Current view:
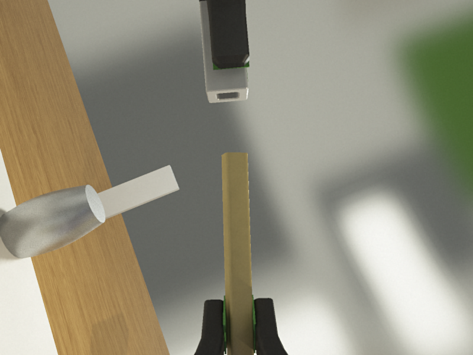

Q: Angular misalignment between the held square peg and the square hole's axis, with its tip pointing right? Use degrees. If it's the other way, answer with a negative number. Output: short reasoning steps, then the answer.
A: Tip at (234, 154)
50 mm back along its center line: (238, 291)
If it were straight, that would be at (245, 290)
The difference has a component of 7.1 px left
At about 2.76 px/mm, that's 7.1 / 2.76 = 2.6 mm
Its back end leans asin(2.6 / 50) = 3° that way, so its tip points right
=> 3
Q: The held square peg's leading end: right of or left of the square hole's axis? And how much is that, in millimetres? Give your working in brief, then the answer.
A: Tip at (234, 154), square hole at (227, 96)
Gap along the axis ≈ 25.1 mm
Pushed straight in, it lands at (229, 88)
Its miss has a component of 2.0 px right
Scale that way ≈ 2.56 px/mm
Offset = 2.0 / 2.56 = 0.8 mm
=> 0.8 mm right
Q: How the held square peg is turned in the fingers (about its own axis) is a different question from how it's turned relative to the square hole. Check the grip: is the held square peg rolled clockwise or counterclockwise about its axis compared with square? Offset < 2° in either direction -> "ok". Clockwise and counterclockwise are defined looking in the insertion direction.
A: clockwise
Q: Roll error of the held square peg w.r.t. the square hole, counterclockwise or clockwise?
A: clockwise
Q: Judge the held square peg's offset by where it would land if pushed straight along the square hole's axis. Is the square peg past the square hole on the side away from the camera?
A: No
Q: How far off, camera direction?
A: 10.0 mm too close to the camera.
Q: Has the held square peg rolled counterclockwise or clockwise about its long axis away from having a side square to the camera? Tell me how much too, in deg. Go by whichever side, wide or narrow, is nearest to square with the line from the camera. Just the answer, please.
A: 16° clockwise
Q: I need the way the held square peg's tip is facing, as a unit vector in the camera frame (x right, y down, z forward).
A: [-0.03, -1.00, 0.09]
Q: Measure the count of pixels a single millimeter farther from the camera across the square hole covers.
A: 0.7
